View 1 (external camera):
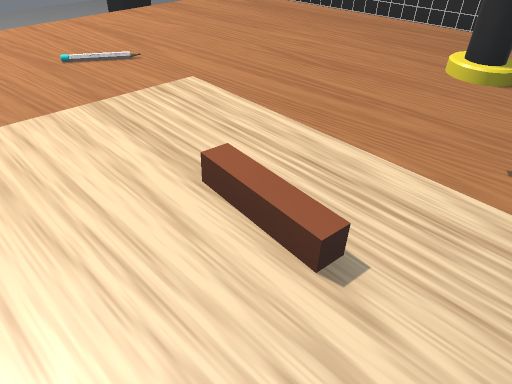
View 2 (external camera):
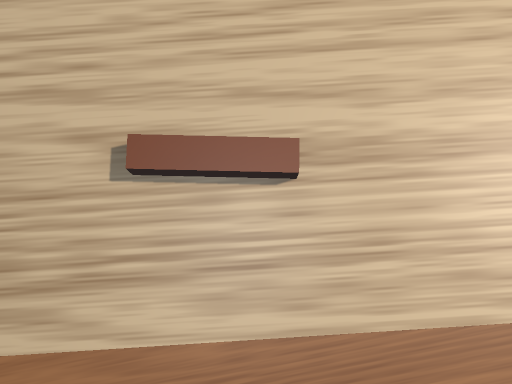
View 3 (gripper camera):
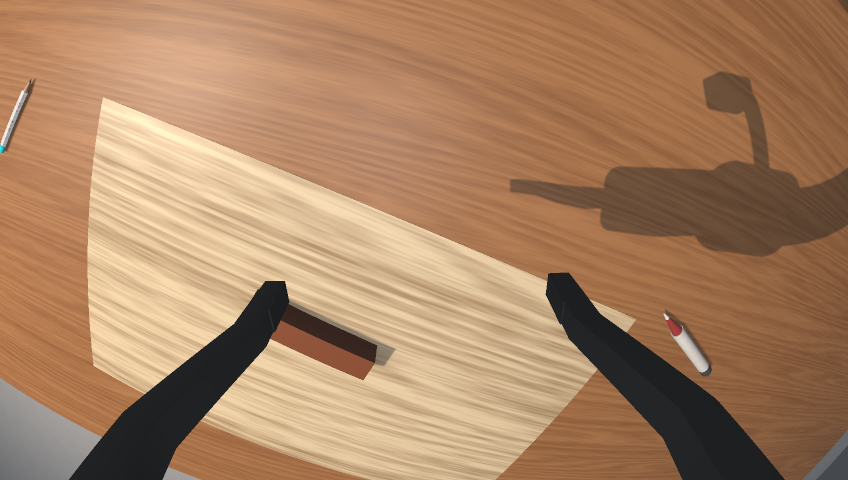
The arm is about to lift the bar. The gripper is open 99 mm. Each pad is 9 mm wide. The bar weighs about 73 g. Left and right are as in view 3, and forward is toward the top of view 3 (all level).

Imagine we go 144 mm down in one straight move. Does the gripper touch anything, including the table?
No
